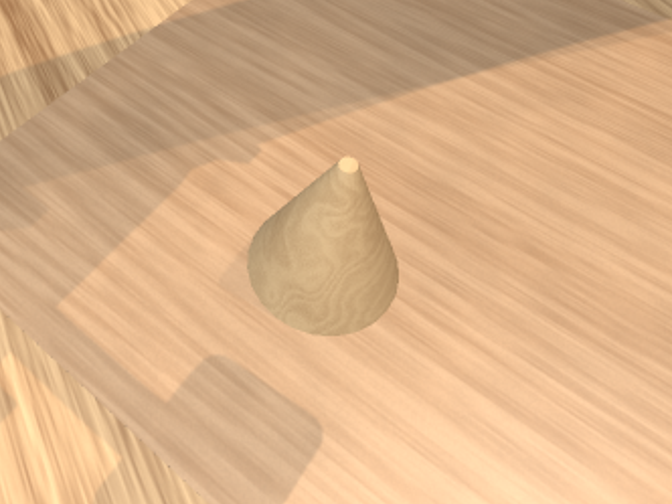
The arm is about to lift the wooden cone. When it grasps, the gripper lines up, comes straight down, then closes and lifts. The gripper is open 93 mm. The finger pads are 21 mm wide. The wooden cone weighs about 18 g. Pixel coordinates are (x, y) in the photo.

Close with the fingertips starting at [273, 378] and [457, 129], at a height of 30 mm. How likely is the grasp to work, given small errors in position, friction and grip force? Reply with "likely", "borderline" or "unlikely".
borderline
